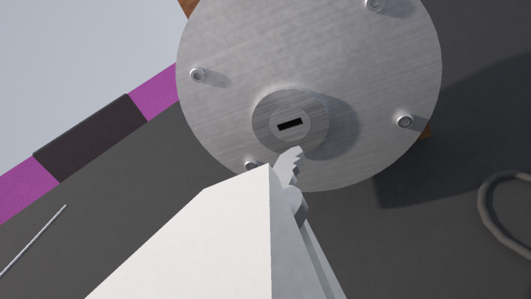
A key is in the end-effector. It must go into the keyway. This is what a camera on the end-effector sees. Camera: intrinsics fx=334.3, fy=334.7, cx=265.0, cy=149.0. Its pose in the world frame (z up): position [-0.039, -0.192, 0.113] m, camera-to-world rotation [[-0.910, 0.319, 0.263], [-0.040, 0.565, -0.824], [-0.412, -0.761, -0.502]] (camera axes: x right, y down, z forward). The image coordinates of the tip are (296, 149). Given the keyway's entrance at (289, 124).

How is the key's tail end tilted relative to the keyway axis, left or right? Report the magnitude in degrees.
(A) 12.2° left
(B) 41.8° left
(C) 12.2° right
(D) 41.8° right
A

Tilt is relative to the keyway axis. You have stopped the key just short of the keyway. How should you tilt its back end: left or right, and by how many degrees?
Right, 12.2°

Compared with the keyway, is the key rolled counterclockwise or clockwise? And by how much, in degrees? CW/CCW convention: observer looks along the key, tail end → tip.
3.3° counterclockwise

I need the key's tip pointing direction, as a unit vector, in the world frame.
[-0.22, -0.96, -0.19]

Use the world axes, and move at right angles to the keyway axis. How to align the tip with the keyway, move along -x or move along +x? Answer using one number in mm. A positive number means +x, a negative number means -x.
3.5

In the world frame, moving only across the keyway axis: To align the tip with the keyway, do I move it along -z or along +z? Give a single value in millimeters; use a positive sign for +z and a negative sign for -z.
-1.1

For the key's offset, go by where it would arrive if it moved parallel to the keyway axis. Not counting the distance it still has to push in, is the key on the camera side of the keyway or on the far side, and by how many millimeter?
On the camera side, 2.5 mm.

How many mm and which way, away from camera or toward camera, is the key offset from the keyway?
2.5 mm toward the camera.

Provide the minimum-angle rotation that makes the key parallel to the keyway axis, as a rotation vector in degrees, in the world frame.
[-11, 1, 8]

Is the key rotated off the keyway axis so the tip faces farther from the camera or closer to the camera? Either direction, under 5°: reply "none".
Farther

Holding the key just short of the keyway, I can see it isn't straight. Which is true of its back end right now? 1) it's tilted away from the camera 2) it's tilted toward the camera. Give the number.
2

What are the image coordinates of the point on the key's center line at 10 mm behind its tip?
(287, 167)

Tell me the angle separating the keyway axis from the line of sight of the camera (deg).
31.8

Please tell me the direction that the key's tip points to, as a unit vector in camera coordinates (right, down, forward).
[0.31, -0.47, 0.83]

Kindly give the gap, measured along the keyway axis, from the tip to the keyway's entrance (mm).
17.7

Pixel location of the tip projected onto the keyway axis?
(286, 155)

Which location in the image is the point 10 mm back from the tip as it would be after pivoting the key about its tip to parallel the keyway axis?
(295, 171)

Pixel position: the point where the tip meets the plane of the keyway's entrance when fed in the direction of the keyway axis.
(298, 118)
